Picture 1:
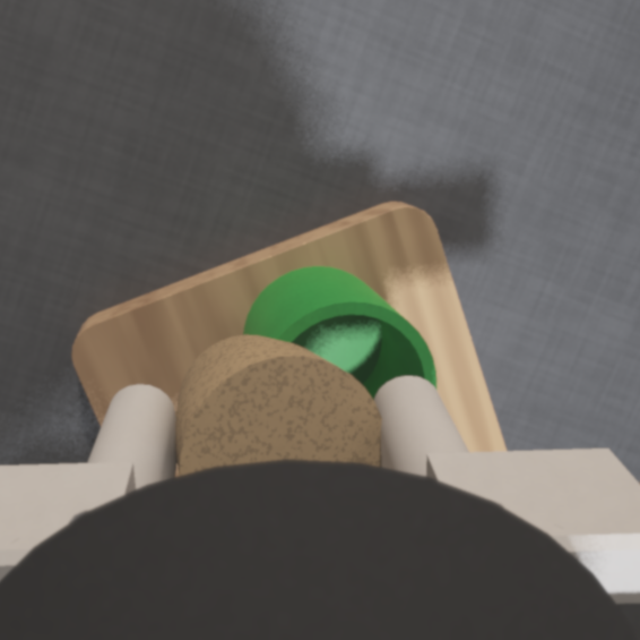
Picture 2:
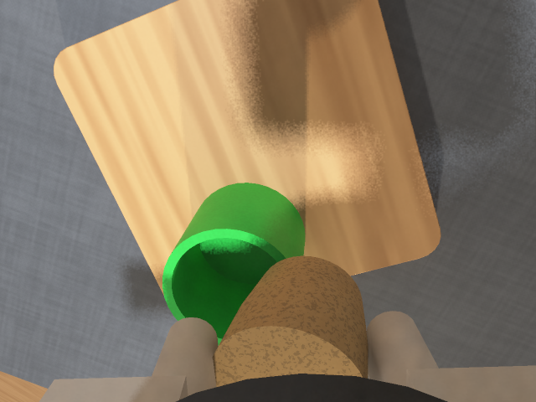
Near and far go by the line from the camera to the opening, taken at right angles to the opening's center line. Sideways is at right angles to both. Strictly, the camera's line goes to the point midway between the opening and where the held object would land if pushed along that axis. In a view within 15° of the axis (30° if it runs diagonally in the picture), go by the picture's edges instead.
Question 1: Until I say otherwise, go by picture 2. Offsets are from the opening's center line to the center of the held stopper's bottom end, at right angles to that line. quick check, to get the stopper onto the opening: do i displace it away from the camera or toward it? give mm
away from the camera, 4 mm

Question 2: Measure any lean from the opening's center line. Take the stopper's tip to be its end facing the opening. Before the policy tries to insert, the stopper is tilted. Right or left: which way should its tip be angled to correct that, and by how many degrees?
Left, 6 degrees

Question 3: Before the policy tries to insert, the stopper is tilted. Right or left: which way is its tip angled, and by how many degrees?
Right, 6 degrees

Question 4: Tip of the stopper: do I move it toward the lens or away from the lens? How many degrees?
Away from the lens, 6°

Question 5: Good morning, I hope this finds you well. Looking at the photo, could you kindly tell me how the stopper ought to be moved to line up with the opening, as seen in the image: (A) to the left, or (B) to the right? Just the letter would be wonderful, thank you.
A

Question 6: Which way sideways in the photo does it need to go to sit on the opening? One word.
left

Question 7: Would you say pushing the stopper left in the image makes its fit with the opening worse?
No
